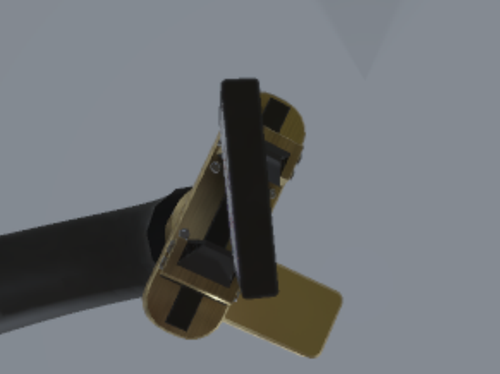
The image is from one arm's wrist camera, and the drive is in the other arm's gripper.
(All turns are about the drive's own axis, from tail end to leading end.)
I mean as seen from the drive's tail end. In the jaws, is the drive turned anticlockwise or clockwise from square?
clockwise
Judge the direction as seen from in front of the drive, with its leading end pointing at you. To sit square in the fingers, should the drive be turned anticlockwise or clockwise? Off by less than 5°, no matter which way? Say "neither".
clockwise
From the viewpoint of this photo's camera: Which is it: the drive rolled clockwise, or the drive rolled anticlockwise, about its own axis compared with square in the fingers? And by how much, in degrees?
anticlockwise, 30.5°
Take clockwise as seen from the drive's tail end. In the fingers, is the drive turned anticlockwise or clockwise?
clockwise
